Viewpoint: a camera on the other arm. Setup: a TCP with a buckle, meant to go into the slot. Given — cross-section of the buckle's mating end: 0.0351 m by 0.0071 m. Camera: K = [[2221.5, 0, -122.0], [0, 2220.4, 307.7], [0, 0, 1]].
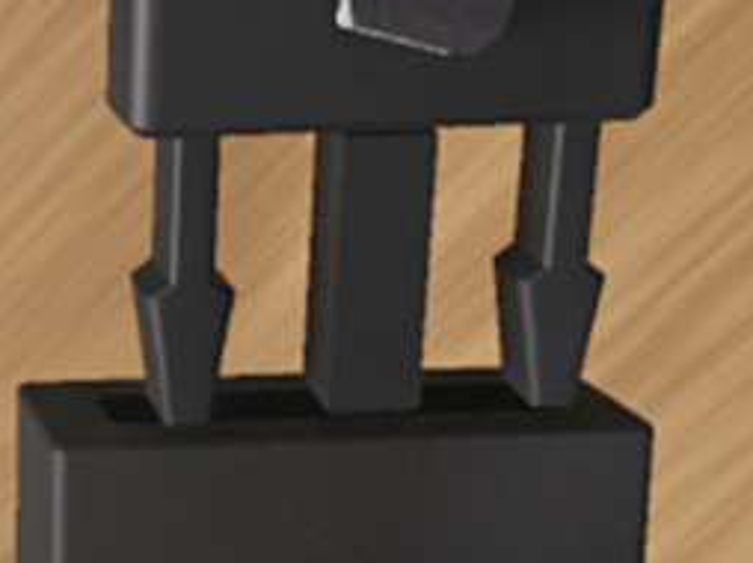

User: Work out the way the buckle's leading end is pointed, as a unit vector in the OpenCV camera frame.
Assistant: [0.01, 0.94, 0.33]
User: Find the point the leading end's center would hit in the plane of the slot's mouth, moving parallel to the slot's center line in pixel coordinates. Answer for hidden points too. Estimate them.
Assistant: (357, 445)
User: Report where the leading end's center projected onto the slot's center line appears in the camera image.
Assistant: (325, 357)
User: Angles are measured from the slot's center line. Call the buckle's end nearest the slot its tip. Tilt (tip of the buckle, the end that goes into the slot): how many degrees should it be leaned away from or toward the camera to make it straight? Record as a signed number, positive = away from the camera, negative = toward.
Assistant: -6.1°
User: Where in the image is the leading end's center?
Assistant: (359, 397)
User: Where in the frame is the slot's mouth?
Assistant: (323, 402)
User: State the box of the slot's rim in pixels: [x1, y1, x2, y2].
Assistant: [92, 381, 561, 424]
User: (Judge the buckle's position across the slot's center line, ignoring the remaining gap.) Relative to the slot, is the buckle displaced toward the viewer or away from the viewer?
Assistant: Toward the viewer
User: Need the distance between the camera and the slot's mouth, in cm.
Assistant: 18.6 cm
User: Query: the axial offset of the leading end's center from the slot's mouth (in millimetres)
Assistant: 3.7 mm
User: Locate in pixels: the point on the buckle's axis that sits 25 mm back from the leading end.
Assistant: (379, 76)
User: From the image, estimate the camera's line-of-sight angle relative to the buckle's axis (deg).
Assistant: 68.8°
